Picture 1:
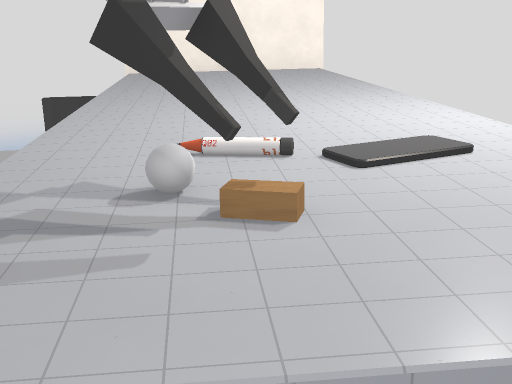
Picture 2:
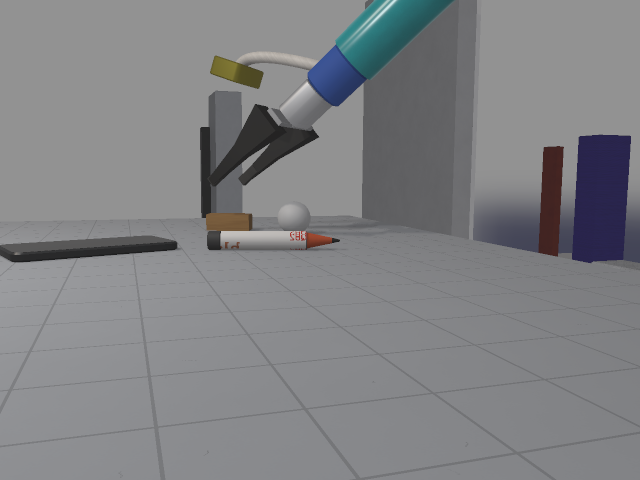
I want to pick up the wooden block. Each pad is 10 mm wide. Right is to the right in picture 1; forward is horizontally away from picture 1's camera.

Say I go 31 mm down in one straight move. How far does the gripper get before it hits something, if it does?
All the way
